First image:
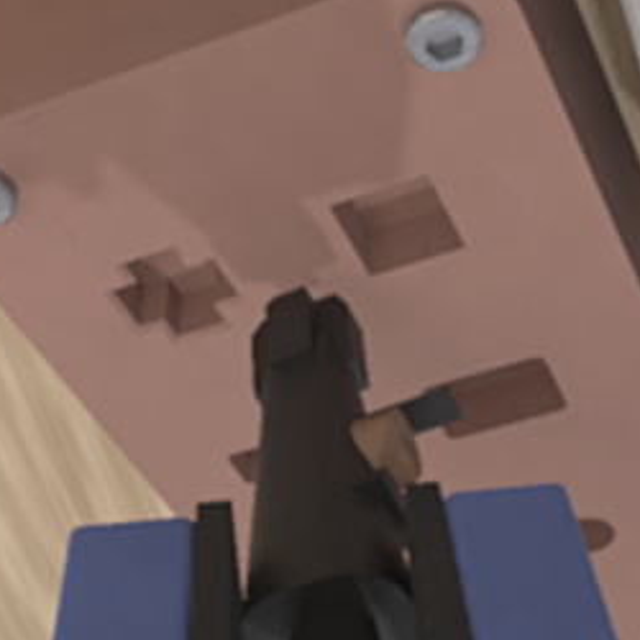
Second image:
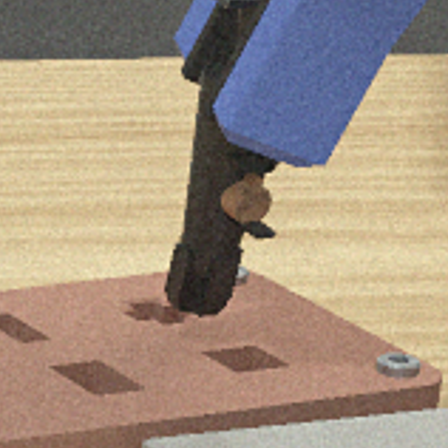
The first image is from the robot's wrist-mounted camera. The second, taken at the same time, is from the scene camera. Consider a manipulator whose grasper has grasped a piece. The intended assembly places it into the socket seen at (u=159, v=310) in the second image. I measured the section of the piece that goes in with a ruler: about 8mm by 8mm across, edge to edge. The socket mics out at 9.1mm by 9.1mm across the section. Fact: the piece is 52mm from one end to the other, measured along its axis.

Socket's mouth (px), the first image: x=175, y=297
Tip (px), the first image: x=305, y=317
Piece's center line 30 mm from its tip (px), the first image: x=332, y=624
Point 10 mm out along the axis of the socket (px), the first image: x=164, y=390
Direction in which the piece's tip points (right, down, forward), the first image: [-0.10, -0.66, 0.74]
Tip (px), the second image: x=195, y=306
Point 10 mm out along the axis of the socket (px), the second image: x=169, y=236
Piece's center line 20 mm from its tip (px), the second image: x=229, y=159
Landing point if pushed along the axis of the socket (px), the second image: x=190, y=338
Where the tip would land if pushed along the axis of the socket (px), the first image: x=306, y=278
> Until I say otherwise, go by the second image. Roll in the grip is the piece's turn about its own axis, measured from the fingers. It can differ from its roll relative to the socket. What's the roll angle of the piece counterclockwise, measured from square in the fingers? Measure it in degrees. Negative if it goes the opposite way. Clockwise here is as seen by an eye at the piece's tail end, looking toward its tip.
20
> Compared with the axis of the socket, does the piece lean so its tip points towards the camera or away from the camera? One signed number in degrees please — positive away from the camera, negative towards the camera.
4
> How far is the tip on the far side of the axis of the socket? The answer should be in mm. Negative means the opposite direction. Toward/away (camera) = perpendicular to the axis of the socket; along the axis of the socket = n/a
-10
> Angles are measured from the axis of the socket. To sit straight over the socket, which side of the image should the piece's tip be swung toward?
Right
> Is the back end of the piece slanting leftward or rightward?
It slants rightward.
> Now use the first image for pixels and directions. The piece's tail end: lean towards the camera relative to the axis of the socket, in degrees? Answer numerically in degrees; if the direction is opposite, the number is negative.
5
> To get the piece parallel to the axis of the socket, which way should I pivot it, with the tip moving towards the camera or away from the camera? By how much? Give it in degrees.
Towards, 5°
